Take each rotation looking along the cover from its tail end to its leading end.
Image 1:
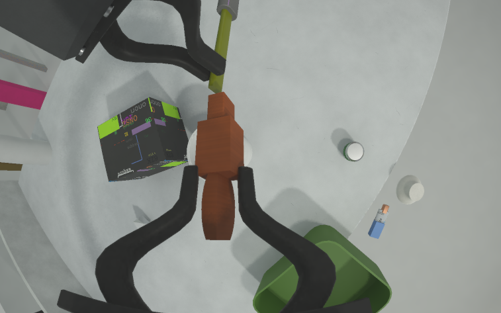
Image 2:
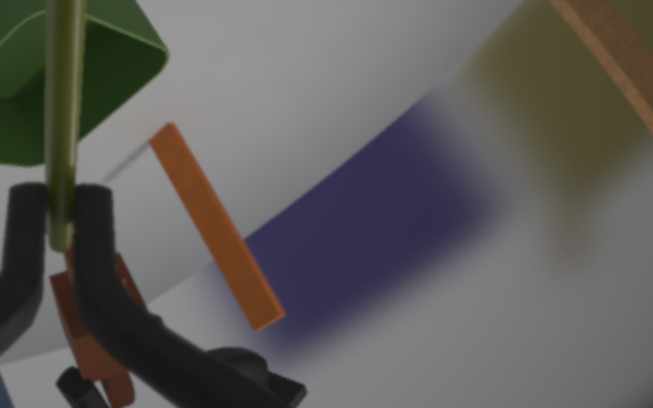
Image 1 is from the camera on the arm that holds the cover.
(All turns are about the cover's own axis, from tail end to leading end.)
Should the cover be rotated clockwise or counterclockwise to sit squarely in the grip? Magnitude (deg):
clockwise, 25 deg
